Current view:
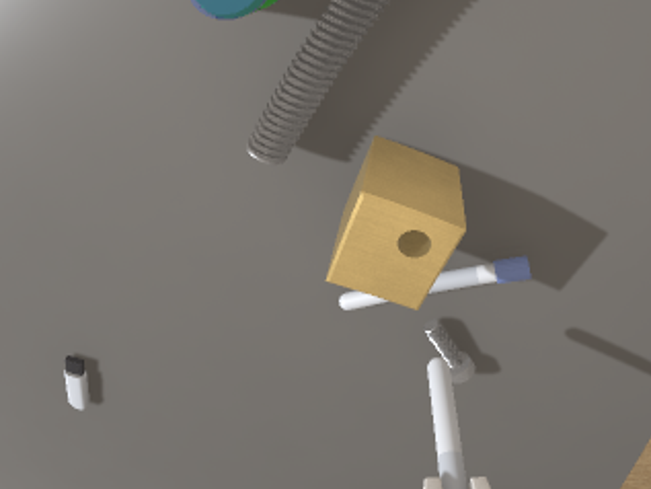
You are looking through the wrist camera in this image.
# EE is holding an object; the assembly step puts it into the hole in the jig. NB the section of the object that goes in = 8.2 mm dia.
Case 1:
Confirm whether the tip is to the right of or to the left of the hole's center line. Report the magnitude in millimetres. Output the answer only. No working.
Right, 8 mm
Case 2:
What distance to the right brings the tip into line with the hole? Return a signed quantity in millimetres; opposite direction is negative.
-8
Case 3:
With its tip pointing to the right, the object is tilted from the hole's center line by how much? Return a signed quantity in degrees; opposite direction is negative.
-6
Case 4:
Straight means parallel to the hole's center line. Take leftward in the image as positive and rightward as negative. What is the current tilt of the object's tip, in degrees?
6°
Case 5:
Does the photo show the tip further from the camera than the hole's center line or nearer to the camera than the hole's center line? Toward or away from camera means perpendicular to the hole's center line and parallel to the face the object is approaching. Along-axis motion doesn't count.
Further
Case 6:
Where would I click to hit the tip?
(437, 360)
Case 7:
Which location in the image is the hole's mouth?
(414, 244)
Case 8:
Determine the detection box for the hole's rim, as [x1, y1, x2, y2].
[397, 230, 431, 257]
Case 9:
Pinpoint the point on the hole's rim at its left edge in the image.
(397, 244)
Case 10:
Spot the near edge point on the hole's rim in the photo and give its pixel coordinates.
(414, 230)
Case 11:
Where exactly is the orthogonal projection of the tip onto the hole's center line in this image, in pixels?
(414, 244)
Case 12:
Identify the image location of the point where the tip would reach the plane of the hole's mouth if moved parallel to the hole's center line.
(437, 359)
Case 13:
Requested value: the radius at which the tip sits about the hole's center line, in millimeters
52 mm
